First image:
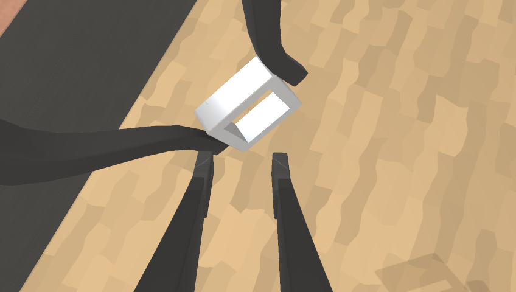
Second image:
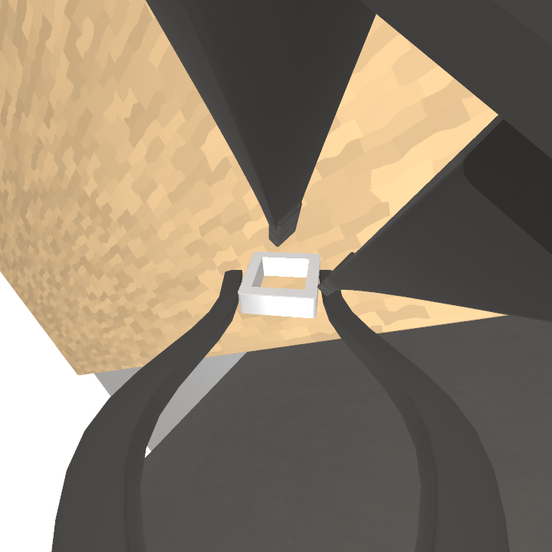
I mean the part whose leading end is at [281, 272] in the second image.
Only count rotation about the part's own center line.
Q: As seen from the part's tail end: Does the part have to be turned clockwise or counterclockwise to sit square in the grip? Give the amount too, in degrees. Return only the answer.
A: clockwise, 9 deg
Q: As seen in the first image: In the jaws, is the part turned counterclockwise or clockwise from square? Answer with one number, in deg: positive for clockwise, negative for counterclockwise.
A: 9
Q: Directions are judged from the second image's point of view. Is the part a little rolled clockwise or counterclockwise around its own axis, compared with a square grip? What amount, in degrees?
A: clockwise, 9 deg
